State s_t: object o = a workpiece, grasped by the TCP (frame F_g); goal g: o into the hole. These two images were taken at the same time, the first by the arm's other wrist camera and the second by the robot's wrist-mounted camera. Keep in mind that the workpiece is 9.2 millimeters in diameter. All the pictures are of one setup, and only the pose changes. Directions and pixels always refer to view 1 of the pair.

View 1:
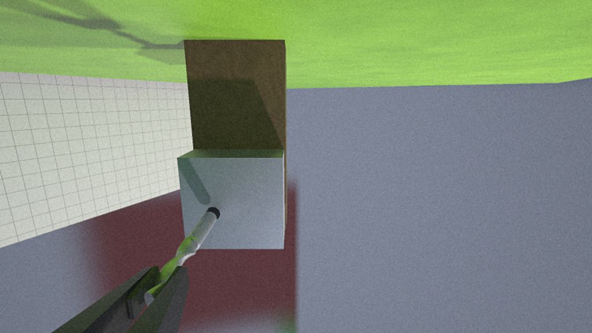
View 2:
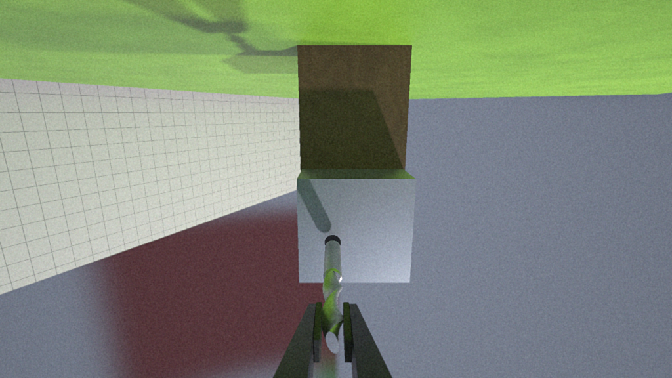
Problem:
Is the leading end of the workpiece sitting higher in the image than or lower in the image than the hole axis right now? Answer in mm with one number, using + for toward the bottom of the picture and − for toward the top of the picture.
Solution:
0.0
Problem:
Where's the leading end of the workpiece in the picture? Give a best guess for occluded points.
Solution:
x=210, y=217
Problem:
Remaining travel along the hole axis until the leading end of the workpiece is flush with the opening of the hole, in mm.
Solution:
6.8 mm

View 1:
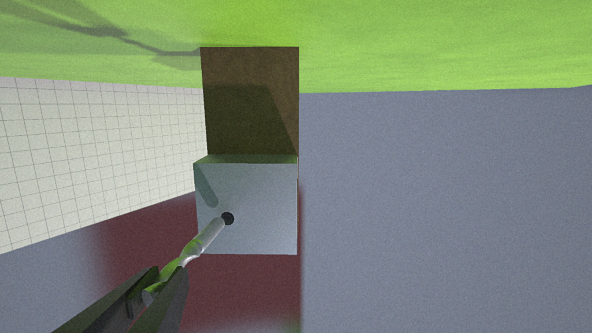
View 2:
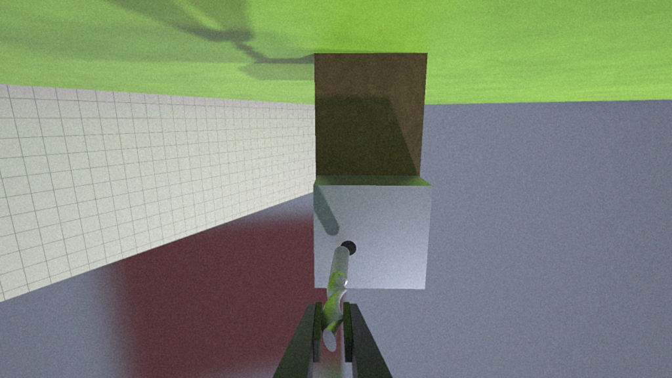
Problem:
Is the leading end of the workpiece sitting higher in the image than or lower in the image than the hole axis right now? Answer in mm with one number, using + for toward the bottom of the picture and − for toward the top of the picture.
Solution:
-0.2
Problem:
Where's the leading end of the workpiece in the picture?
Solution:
x=218, y=222
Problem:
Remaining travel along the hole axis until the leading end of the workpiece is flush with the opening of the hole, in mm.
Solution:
7.6 mm

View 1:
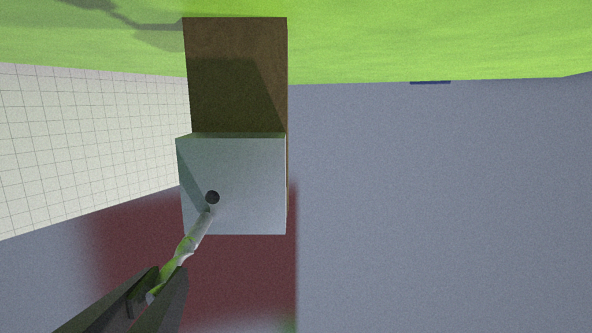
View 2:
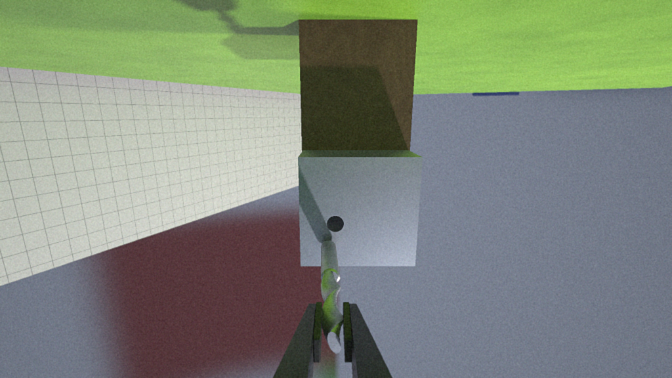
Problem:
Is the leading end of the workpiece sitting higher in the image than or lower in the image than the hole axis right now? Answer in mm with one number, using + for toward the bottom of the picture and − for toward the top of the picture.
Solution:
13.6
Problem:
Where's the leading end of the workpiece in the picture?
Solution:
x=206, y=217
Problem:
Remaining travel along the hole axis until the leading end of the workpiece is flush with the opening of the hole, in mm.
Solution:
2.7 mm

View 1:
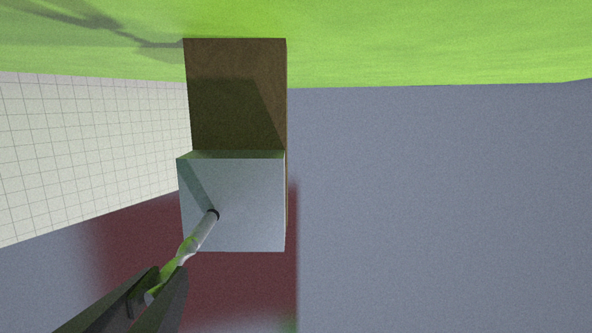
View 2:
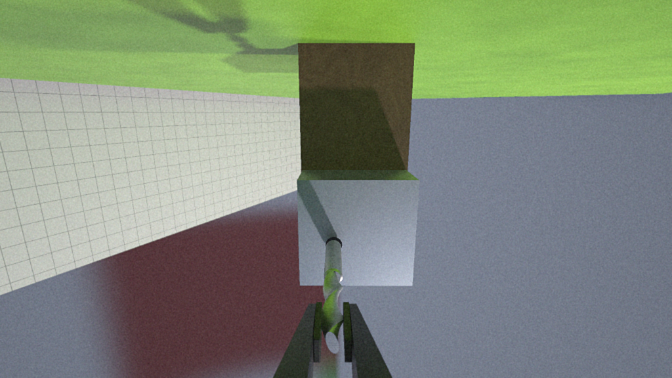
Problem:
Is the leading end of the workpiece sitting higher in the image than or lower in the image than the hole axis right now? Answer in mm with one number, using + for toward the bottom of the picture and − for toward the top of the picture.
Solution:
0.1
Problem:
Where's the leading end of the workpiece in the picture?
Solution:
x=210, y=217
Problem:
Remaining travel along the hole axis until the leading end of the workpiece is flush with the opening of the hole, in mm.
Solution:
2.7 mm

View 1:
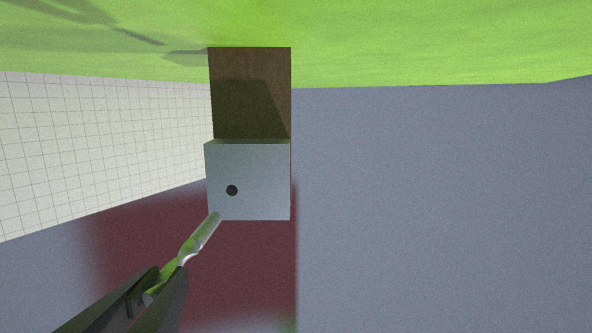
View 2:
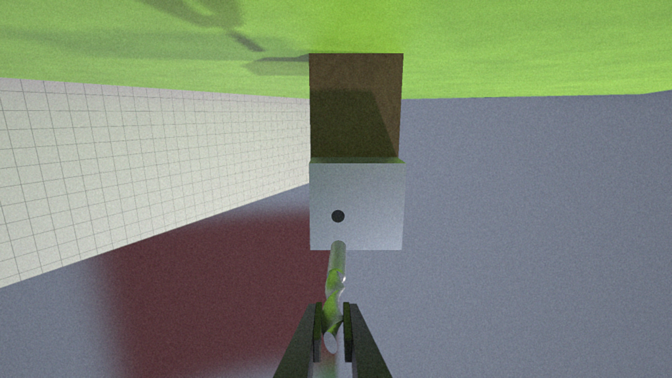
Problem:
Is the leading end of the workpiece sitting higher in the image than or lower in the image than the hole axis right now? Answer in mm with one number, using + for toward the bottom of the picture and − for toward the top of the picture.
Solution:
2.4
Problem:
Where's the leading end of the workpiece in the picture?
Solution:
x=215, y=217
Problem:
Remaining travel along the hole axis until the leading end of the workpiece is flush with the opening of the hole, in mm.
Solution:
51.3 mm
